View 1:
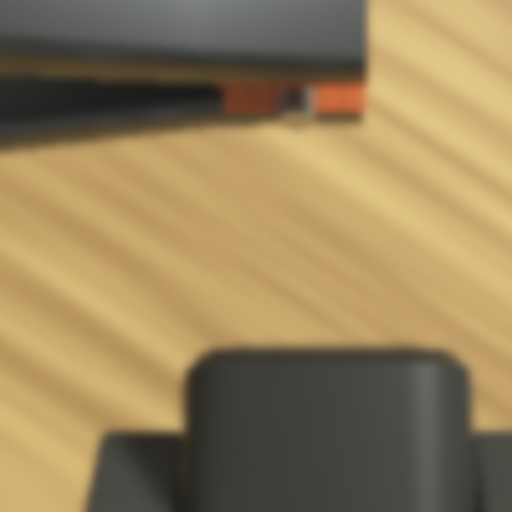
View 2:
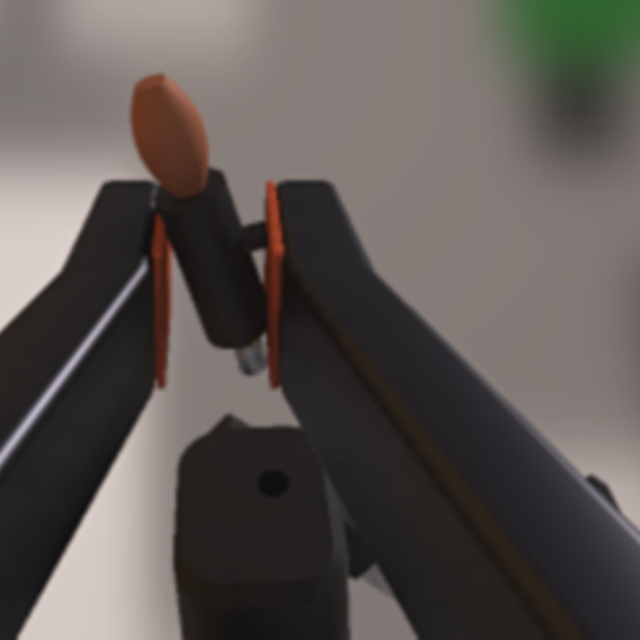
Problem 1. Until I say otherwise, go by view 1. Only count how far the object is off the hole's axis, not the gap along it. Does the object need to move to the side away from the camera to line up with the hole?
No
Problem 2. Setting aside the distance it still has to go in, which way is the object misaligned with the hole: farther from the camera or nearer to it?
Farther
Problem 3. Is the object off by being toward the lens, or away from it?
Away from the lens, 1.2 mm.
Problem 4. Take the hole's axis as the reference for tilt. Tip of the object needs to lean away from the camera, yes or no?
Yes
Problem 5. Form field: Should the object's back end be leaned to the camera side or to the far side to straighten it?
The back end should be leaned 13° to the camera side.
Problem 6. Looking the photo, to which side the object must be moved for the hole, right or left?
Right
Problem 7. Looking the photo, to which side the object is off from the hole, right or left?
Left
